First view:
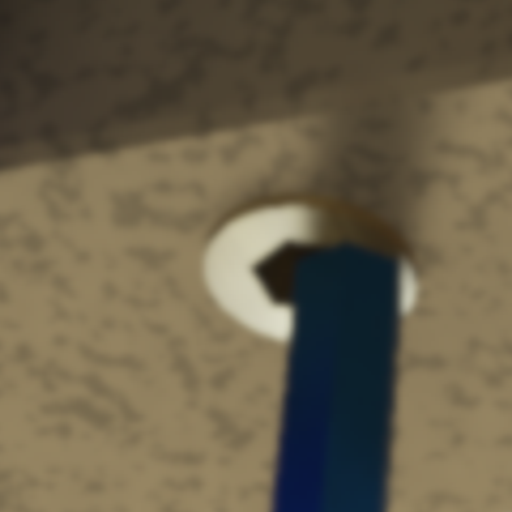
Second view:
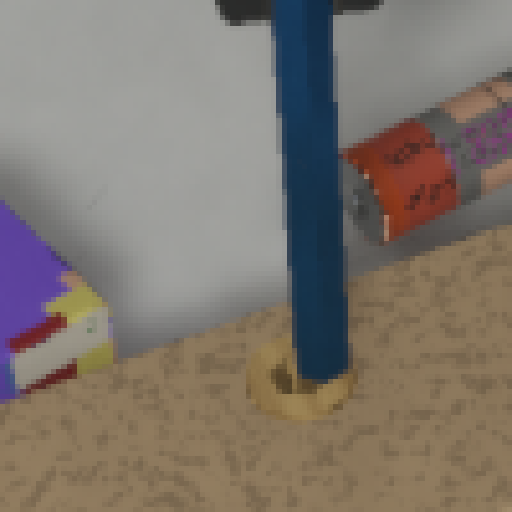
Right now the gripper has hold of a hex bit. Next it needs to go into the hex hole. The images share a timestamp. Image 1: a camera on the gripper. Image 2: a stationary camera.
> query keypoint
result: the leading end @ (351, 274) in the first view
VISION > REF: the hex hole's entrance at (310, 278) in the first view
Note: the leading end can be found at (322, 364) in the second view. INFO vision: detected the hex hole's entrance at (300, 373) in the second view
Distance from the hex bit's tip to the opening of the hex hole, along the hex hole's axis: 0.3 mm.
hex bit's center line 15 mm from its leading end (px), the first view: (336, 447)
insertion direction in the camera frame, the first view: [0.04, -0.80, 0.60]
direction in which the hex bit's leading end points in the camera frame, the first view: [0.00, -0.79, 0.61]
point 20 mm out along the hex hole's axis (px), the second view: (288, 267)
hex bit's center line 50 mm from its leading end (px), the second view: (305, 83)
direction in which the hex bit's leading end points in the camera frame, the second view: [-0.01, 0.65, 0.76]
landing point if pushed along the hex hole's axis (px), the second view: (322, 366)
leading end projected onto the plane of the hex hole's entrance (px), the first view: (351, 271)
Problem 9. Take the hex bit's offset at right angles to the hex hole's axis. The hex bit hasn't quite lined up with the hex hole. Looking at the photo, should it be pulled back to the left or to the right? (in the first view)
It should be pulled back to the left.
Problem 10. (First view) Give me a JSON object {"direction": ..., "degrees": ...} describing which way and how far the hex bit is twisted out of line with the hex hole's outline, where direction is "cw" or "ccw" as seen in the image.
{"direction": "cw", "degrees": 16}
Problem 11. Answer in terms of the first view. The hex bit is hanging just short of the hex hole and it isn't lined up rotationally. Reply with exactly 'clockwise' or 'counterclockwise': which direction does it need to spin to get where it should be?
counterclockwise
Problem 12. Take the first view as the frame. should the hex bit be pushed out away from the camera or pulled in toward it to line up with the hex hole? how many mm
pushed out away from the camera, 1 mm
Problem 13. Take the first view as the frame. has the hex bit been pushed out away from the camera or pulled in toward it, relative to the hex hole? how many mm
pulled in toward the camera, 1 mm
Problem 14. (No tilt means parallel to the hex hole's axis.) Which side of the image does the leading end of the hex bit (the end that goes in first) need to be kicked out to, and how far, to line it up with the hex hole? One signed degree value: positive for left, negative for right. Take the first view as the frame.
-2°
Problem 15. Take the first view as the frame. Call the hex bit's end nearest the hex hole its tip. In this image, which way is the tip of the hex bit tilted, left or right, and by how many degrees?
Left, 2 degrees
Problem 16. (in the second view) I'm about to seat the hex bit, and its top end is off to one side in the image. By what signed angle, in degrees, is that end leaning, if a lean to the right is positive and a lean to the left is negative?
2°
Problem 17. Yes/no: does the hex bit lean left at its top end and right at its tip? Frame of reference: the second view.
no
